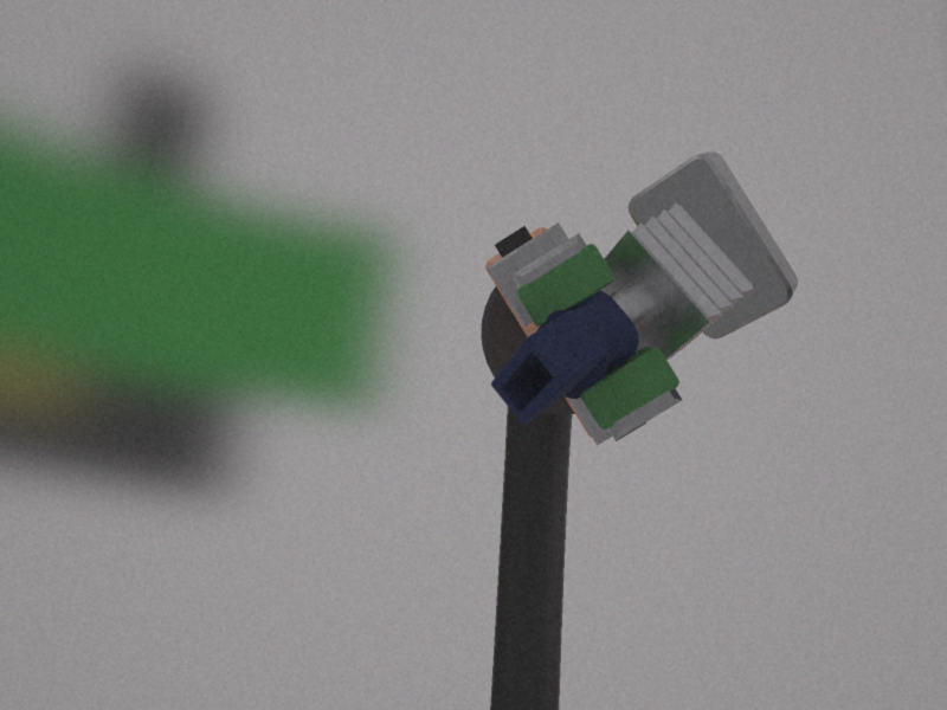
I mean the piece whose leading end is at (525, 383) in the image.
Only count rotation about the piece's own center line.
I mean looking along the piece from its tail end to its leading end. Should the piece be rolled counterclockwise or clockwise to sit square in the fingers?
counterclockwise

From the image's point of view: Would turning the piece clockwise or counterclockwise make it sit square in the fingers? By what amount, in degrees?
clockwise, 13°

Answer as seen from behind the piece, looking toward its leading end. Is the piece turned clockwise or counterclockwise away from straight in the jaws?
clockwise

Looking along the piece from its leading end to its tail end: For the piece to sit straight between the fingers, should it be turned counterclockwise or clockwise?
clockwise
